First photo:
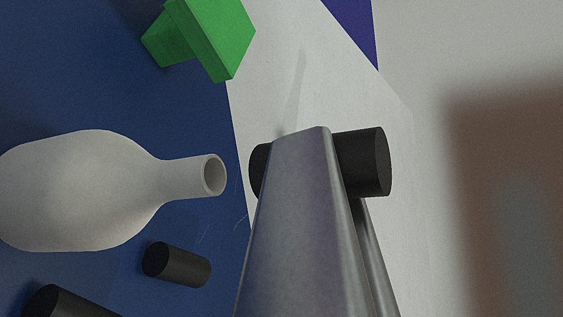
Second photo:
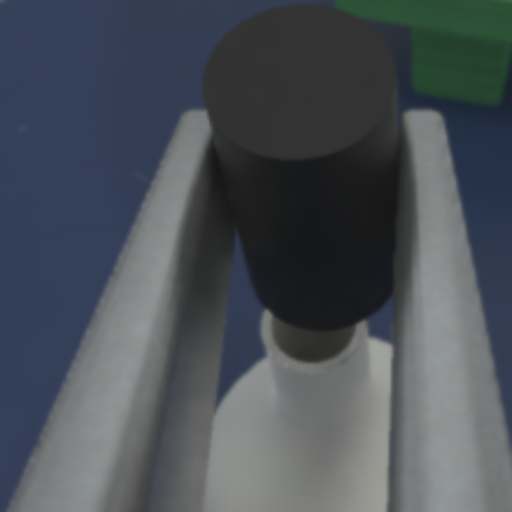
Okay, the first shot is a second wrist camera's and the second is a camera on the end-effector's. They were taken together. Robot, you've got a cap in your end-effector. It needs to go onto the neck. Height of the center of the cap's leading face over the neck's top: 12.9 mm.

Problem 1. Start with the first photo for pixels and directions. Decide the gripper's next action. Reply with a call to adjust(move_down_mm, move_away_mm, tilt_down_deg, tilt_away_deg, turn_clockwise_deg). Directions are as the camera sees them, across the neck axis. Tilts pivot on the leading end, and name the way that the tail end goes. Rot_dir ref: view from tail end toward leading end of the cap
adjust(-1.2, -1.8, -1, 0, 0)
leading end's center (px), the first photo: (263, 173)
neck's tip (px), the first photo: (214, 174)
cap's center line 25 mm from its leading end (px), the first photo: (367, 162)
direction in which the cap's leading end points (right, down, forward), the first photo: [-0.89, 0.11, 0.45]
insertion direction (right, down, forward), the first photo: [-0.89, 0.12, 0.44]
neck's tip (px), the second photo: (313, 323)
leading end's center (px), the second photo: (326, 261)
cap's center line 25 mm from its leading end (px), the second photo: (303, 105)
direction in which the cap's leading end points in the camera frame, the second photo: [0.00, 0.58, 0.81]
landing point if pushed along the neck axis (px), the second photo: (334, 324)
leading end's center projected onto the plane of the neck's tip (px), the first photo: (219, 179)
